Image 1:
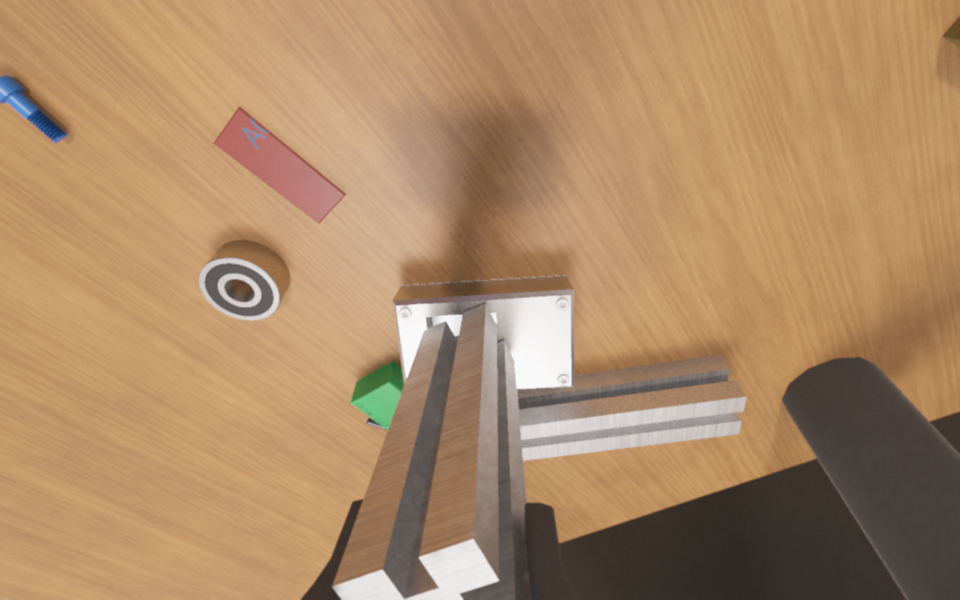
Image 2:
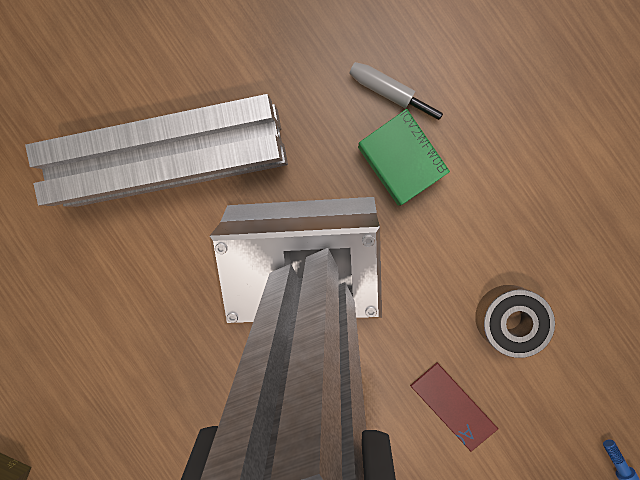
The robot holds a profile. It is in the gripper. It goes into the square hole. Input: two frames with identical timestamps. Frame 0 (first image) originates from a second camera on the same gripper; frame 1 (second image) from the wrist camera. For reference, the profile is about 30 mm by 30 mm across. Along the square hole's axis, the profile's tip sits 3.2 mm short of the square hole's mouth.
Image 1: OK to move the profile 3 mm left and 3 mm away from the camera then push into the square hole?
No. Twist the profile 21 deg clockwise, as seen from its rear end. Then make that move, and push it straight in.

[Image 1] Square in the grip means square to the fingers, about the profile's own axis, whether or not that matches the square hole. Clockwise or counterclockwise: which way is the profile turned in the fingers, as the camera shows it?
counterclockwise
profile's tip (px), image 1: (469, 345)
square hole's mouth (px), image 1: (463, 347)
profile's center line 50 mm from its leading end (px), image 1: (461, 409)
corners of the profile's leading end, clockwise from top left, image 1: (423, 330), (485, 303), (514, 360), (454, 385)
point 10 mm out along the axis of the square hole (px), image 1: (462, 357)
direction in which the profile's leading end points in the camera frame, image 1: [0.03, -0.35, 0.94]
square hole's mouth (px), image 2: (319, 279)
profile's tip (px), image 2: (312, 287)
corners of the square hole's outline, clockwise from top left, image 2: (283, 251), (350, 247), (353, 307), (289, 309)
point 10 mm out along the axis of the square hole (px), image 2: (318, 289)
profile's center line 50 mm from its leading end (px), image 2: (306, 348)
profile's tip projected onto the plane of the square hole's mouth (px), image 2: (313, 284)
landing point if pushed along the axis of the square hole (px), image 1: (469, 342)

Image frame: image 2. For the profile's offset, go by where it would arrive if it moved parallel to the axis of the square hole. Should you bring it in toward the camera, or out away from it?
In toward the camera

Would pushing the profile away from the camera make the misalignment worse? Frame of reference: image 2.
Yes
